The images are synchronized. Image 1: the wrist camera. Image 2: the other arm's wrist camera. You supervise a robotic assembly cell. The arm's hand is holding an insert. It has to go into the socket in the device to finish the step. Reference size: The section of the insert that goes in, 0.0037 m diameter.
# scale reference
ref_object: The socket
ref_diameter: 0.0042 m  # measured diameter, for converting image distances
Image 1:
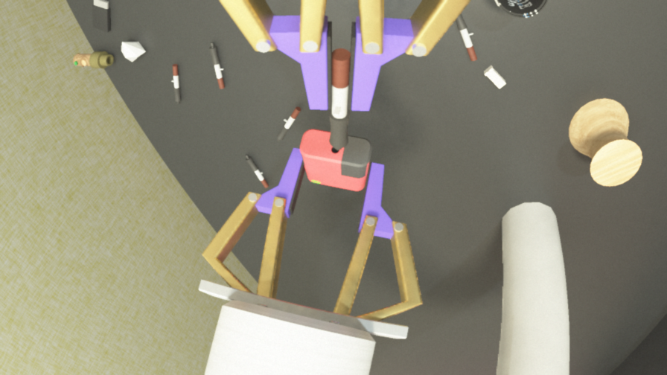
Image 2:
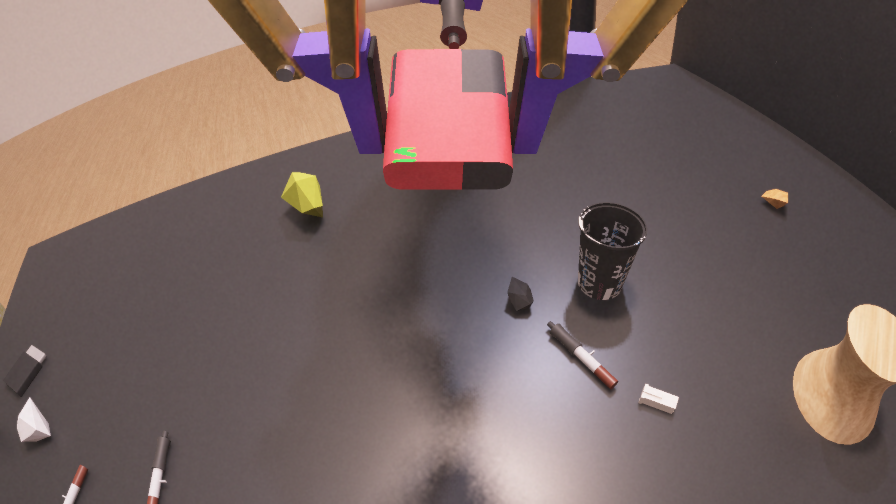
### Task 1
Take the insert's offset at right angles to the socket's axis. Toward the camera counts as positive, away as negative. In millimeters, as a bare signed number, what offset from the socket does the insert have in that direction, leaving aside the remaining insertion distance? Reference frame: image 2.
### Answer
0.7
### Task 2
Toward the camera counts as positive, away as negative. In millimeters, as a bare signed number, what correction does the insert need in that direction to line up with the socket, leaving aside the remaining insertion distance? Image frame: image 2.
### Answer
-0.7
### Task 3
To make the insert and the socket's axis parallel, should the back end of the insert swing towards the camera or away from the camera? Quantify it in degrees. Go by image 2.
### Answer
towards, 10°
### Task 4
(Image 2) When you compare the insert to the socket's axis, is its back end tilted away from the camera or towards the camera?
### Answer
away
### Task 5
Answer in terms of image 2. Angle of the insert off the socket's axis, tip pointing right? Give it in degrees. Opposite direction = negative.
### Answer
+1
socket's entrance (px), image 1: (335, 149)
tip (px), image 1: (338, 147)
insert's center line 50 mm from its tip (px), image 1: (340, 72)
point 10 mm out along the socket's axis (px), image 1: (334, 141)
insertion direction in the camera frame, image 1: [0.03, 0.29, 0.96]
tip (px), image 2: (453, 46)
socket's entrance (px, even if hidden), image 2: (448, 60)
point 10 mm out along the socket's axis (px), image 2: (448, 38)
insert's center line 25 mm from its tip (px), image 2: (452, 8)
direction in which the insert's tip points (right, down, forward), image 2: [0.01, 0.87, -0.50]
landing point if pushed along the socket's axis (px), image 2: (454, 58)
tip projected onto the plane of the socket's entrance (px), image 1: (338, 151)
